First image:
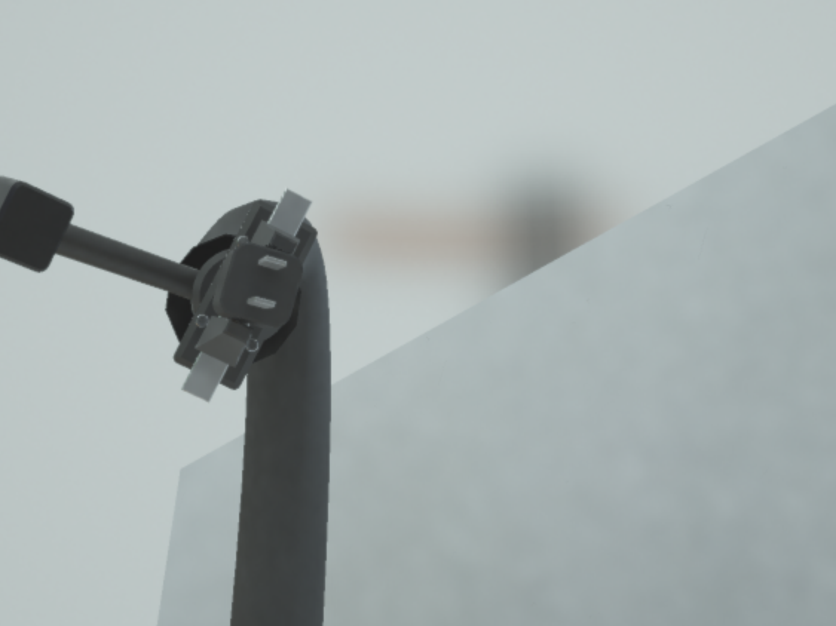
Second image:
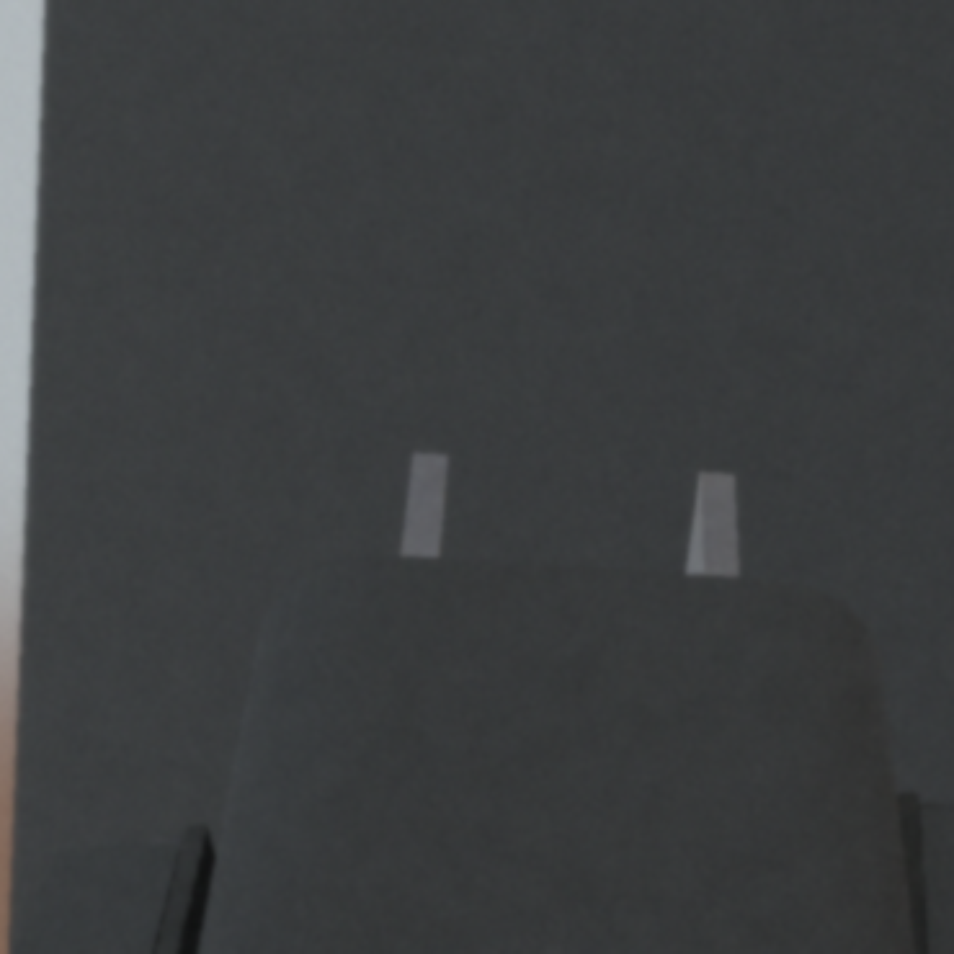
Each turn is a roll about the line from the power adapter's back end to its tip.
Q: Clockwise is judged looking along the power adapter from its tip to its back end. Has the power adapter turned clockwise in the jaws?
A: No
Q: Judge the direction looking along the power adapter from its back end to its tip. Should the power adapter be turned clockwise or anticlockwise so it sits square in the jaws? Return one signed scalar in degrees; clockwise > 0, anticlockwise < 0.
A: -11
